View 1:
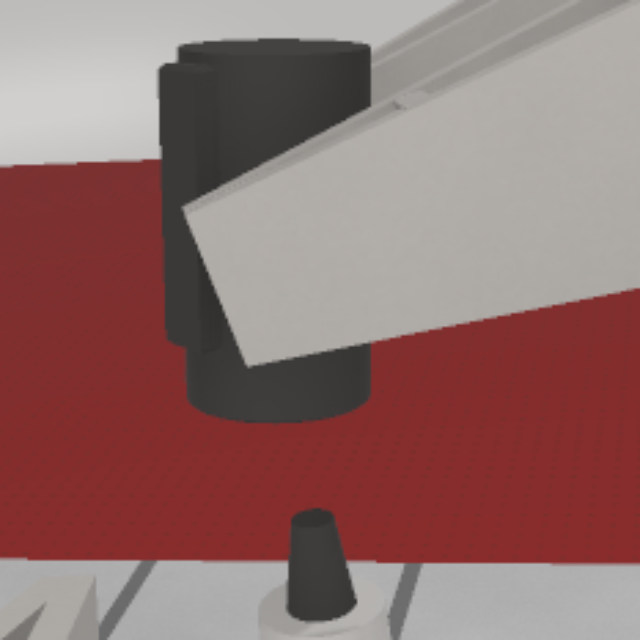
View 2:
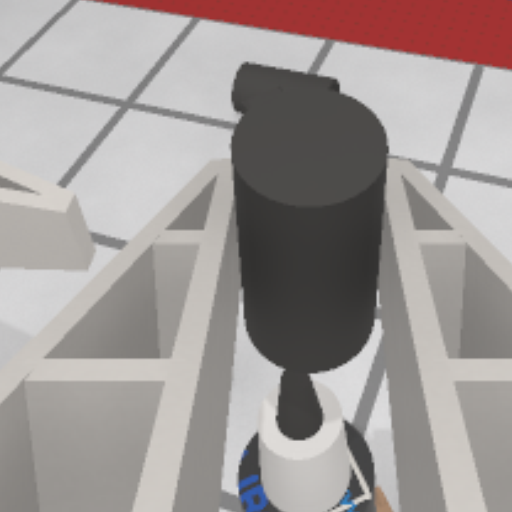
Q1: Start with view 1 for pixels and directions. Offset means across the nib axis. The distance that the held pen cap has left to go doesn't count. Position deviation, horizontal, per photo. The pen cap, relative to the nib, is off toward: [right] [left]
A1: Left
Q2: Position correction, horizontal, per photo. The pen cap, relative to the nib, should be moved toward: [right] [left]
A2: Right
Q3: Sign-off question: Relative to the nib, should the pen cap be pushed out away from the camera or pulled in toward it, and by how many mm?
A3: In toward the camera, 2.6 mm
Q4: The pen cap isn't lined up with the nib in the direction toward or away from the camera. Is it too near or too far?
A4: Too far
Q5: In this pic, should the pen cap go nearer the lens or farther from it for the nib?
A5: Nearer
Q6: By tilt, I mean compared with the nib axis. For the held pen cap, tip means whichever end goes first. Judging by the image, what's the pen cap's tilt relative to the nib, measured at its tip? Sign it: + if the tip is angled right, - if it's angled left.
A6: -5.2°
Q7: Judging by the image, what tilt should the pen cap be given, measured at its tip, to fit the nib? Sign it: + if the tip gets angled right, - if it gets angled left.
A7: 5.2°
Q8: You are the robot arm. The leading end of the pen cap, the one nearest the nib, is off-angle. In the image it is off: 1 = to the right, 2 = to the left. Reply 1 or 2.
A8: 2
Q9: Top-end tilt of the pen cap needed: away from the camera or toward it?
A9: The top end needs tilting 4.0° toward the camera.
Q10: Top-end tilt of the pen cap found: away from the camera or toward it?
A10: The top end is tilted 4.0° away from the camera.
